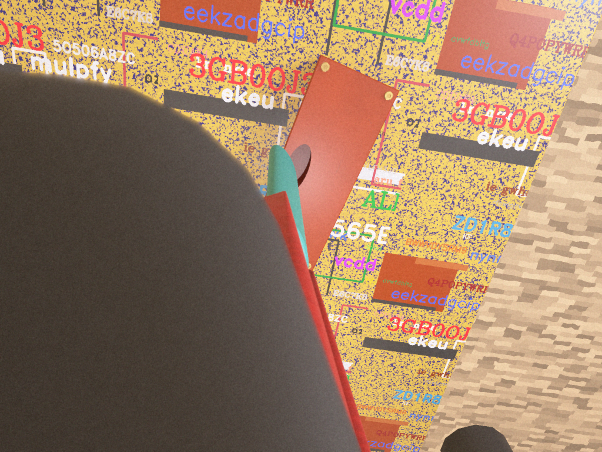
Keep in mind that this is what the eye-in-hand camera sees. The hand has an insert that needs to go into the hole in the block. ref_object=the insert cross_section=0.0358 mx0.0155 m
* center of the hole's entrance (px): (296, 168)
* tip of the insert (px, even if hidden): (283, 169)
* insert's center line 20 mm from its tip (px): (283, 180)
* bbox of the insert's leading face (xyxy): [270, 145, 295, 191]
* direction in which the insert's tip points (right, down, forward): [-0.06, -0.47, 0.88]
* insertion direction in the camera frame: [0.02, -0.38, 0.93]
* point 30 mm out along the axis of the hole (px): (295, 180)

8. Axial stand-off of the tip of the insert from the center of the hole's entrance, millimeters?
Unclear from nearly end-on: roughly 0 to 13 mm. A side view would help.
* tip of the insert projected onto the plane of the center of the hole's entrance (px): (284, 166)
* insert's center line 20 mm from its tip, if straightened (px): (281, 177)

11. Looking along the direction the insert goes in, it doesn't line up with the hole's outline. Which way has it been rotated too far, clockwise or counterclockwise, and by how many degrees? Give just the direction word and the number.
counterclockwise 40

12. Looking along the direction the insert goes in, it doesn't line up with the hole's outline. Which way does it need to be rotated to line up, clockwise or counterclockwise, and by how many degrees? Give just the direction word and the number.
clockwise 40

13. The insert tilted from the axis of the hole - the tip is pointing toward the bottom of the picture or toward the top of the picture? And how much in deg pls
6° up

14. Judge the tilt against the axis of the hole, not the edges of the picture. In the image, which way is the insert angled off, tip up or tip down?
Tip up

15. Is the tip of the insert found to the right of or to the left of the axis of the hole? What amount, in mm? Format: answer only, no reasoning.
9 mm left

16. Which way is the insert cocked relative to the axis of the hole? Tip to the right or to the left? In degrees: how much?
4° left

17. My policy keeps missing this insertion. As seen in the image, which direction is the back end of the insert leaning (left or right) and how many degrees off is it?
Right, 4 degrees

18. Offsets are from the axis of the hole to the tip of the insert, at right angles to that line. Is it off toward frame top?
Yes

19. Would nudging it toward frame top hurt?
Yes
